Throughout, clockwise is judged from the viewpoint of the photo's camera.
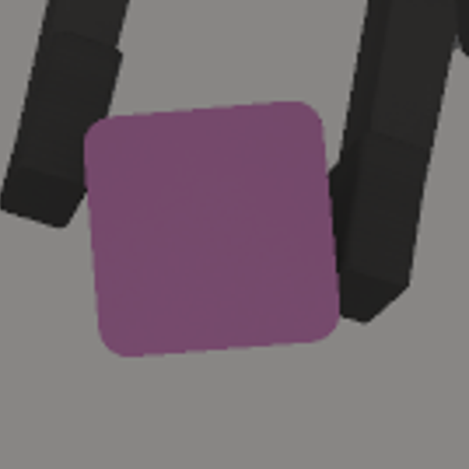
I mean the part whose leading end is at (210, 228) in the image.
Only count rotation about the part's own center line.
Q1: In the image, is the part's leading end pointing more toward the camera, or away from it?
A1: Toward

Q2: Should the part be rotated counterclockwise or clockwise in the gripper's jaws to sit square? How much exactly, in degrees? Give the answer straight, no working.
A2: 22° clockwise
